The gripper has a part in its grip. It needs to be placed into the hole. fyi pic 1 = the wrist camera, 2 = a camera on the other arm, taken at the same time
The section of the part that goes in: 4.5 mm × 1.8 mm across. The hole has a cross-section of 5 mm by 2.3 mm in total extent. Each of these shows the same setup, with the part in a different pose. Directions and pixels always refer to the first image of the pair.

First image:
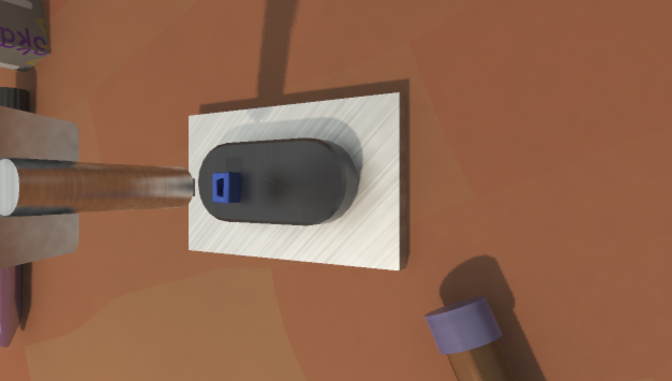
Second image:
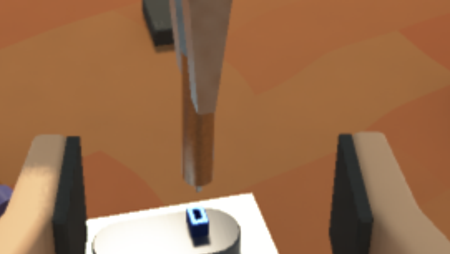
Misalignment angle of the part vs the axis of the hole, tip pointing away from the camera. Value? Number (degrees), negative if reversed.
0
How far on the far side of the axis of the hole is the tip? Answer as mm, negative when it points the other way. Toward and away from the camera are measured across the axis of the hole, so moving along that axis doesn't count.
0.0
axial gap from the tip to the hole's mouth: 10.8 mm

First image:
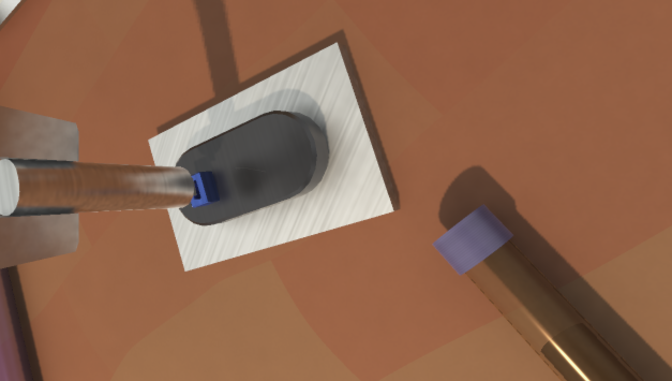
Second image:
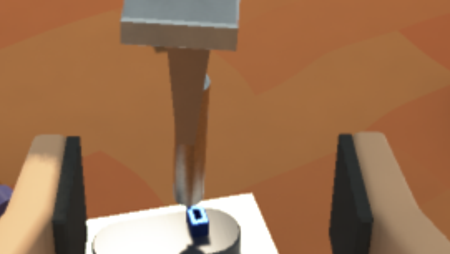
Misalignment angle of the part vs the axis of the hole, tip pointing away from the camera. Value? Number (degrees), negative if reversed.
-2
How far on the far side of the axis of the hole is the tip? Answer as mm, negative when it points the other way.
-3.0
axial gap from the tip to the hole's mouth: 4.3 mm
